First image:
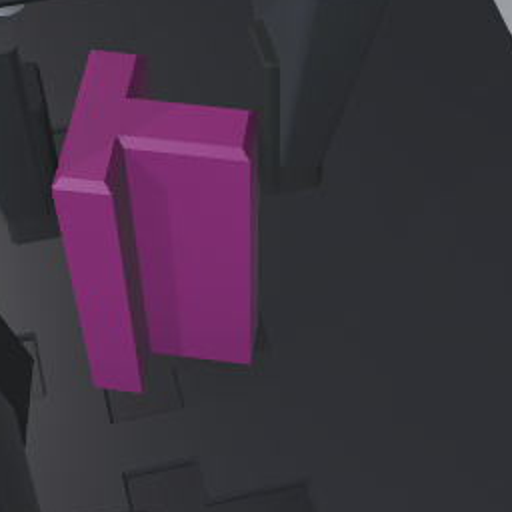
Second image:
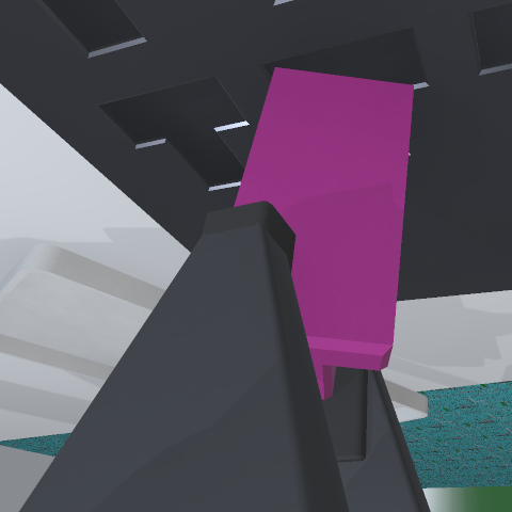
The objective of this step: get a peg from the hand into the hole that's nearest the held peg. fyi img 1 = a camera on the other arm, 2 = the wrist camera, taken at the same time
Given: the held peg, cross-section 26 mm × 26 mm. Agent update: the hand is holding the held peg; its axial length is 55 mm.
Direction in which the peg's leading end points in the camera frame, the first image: [0.02, 0.49, 0.87]
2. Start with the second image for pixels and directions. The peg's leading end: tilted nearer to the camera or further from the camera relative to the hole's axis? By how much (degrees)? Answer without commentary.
Nearer, 0.5 degrees
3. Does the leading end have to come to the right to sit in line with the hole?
Yes
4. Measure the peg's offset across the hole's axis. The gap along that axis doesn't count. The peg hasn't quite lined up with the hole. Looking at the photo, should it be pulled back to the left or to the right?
It should be pulled back to the right.
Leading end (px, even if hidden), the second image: (344, 124)
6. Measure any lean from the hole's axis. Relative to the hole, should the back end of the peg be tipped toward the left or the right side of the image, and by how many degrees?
Toward the right side, 1.6 degrees
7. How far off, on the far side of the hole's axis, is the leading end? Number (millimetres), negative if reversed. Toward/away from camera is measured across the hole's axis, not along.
1.4
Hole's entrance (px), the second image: (360, 109)
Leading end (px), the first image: (181, 337)
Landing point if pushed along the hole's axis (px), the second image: (346, 112)
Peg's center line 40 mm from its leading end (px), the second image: (315, 290)
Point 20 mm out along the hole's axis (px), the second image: (351, 181)
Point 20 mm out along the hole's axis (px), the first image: (172, 266)
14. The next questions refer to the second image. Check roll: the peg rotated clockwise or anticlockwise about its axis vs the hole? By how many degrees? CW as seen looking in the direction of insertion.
Clockwise, 22.0 degrees
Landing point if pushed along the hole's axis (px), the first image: (182, 348)
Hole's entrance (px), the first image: (179, 334)
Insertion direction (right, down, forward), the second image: [0.05, -0.86, 0.51]
